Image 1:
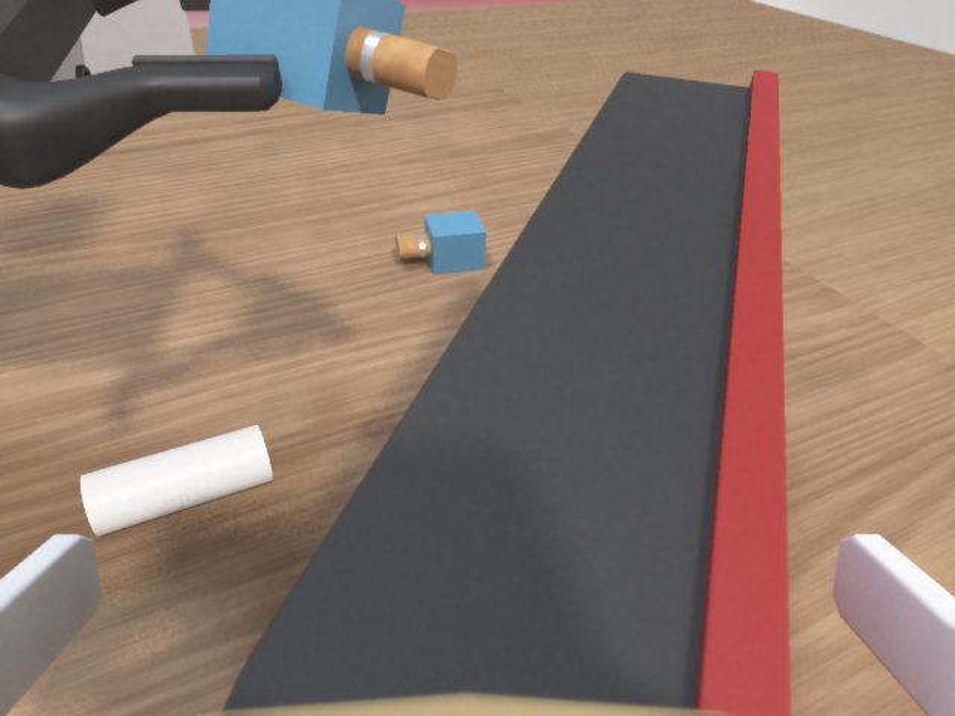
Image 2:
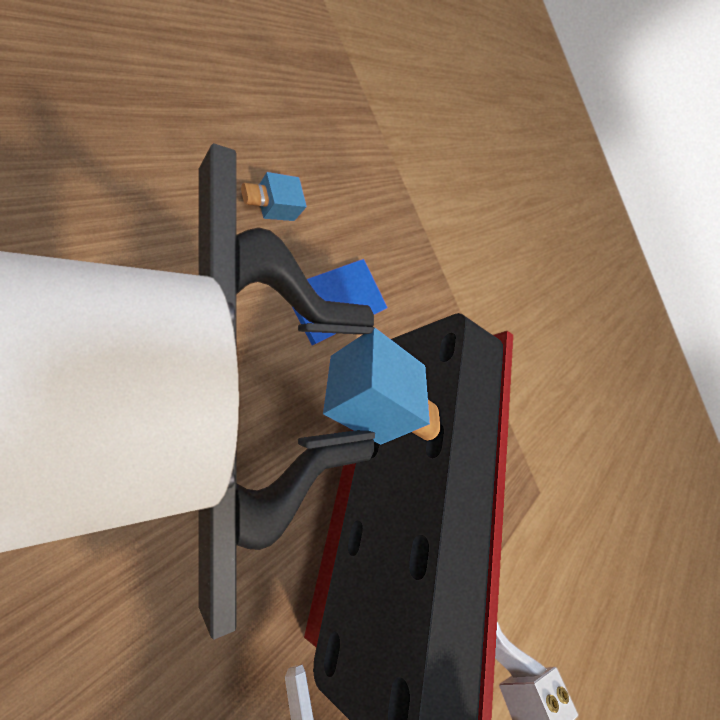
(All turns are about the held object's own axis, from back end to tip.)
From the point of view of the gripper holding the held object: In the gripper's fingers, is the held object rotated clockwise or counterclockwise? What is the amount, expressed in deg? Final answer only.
Counterclockwise, 29.6°
